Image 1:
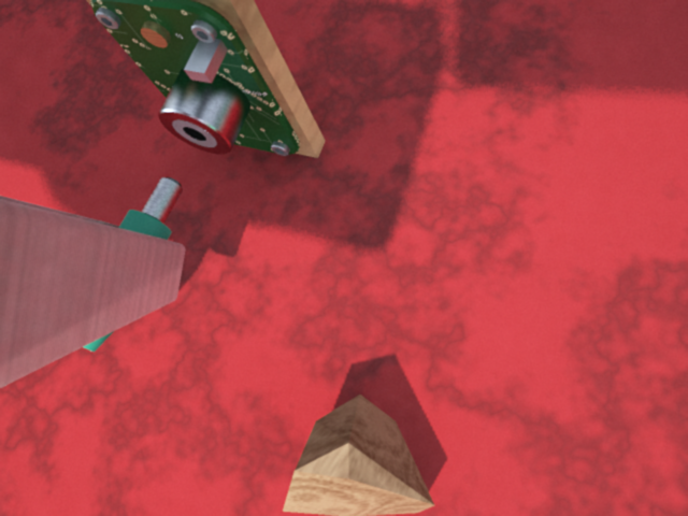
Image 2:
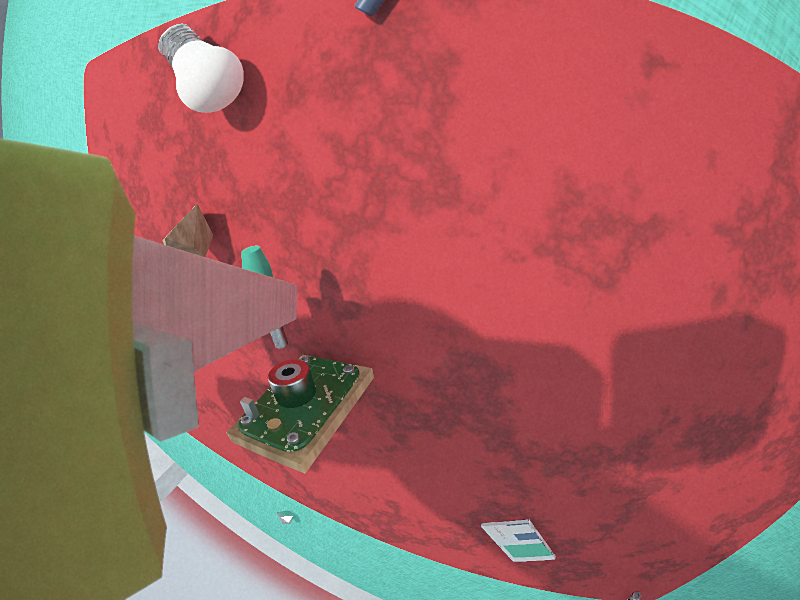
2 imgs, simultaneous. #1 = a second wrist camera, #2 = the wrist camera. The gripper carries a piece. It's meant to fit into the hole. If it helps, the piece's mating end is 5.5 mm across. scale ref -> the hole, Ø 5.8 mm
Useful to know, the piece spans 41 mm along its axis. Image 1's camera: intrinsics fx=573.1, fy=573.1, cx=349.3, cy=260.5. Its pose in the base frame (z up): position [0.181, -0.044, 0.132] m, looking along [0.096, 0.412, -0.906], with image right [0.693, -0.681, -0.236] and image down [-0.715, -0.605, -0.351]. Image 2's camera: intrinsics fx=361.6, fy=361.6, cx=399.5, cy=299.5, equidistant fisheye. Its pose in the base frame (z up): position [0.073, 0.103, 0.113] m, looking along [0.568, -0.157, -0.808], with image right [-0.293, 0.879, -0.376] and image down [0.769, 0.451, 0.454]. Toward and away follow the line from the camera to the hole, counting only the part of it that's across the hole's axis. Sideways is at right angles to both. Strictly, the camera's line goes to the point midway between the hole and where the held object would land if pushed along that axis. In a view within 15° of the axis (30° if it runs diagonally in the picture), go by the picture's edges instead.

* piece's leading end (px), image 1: (173, 181)
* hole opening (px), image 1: (194, 134)
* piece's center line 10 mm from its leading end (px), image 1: (152, 218)
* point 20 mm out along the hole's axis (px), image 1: (158, 208)
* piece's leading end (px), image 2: (282, 345)
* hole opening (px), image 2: (288, 371)
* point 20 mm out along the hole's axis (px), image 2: (274, 330)
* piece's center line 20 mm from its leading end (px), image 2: (267, 302)
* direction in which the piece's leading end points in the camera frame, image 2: [0.11, 0.85, 0.52]
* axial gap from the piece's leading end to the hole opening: 0.0125 m
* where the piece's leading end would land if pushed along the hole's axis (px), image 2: (290, 370)
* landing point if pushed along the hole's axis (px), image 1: (195, 136)
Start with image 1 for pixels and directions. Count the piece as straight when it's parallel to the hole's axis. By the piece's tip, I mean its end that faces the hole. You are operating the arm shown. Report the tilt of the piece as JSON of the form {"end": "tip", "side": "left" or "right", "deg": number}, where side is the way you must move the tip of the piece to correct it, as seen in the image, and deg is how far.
{"end": "tip", "side": "left", "deg": 4}
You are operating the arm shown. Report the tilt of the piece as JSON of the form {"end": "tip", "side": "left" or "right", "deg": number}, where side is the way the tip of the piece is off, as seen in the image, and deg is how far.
{"end": "tip", "side": "right", "deg": 4}
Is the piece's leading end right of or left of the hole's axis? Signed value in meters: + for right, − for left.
+0.0004
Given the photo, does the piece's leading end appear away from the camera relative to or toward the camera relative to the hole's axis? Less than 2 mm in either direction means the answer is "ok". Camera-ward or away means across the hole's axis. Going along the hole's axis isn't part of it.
ok
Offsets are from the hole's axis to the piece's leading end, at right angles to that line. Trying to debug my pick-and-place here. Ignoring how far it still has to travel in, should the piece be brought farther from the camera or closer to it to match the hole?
Closer
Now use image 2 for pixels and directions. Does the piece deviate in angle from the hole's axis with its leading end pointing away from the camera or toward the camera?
away
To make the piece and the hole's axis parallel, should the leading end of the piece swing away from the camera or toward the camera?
toward
